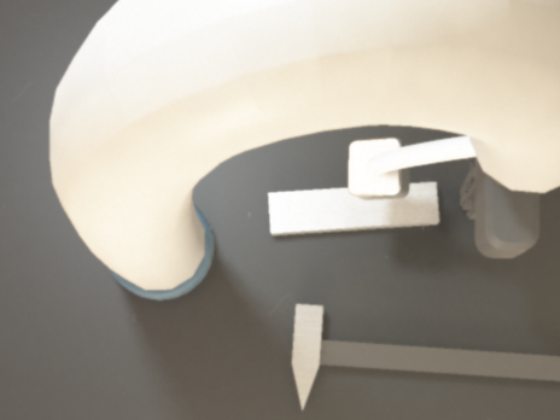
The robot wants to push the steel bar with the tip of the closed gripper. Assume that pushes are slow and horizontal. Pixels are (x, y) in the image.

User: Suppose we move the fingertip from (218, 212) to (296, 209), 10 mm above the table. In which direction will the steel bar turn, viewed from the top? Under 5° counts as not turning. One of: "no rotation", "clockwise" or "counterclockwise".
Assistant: no rotation
